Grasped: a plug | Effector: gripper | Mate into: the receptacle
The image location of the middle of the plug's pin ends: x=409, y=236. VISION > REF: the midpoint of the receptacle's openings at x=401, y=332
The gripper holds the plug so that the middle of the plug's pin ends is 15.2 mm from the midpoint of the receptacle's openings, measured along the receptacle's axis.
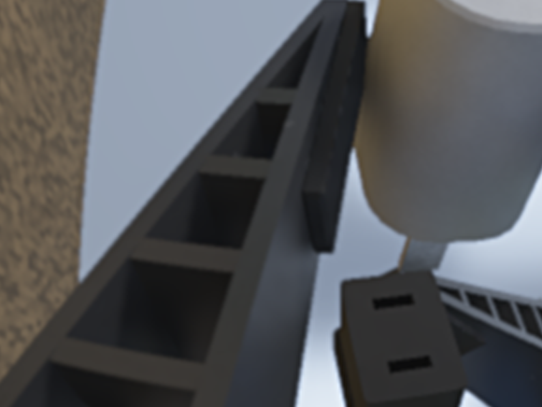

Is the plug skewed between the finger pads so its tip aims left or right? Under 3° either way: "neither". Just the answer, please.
Left

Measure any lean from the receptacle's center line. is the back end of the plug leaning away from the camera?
yes

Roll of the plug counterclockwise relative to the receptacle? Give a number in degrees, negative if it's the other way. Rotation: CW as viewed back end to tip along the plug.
-1

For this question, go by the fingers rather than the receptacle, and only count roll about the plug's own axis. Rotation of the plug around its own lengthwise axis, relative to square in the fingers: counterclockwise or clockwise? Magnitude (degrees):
16° counterclockwise

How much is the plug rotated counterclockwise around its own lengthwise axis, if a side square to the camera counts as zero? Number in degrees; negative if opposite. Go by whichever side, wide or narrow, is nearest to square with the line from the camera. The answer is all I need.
26

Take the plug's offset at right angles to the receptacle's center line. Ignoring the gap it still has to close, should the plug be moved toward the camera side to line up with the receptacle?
Yes

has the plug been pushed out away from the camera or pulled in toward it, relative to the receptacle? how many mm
pushed out away from the camera, 9.1 mm

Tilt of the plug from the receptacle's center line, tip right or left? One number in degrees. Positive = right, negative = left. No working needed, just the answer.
-8

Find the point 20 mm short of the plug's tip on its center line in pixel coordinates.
x=438, y=150

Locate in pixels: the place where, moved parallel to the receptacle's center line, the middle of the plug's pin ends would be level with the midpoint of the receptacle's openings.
x=403, y=288

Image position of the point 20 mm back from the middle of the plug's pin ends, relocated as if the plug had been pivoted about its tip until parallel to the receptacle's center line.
x=419, y=150
